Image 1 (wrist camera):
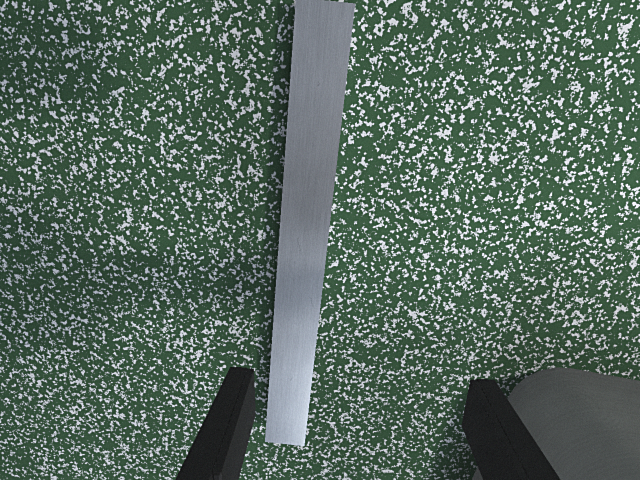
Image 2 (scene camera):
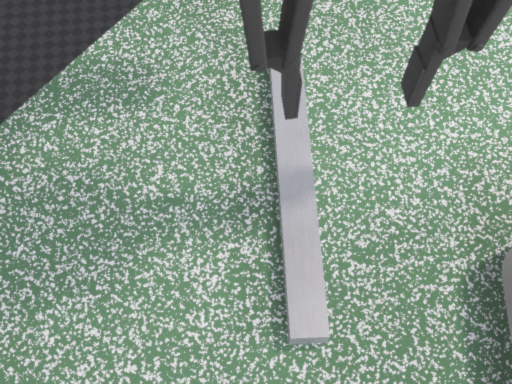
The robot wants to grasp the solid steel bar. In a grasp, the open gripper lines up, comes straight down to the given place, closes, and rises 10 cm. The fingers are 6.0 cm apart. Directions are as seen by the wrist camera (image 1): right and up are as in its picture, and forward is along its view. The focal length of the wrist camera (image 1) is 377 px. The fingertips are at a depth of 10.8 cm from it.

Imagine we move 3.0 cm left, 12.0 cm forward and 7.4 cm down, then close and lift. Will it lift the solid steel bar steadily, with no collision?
No

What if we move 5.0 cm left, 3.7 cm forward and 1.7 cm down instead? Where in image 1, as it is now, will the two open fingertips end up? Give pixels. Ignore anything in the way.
(143, 397) and (297, 405)

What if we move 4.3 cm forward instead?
(274, 348) and (424, 356)

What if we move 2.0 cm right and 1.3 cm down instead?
(324, 437) and (535, 448)
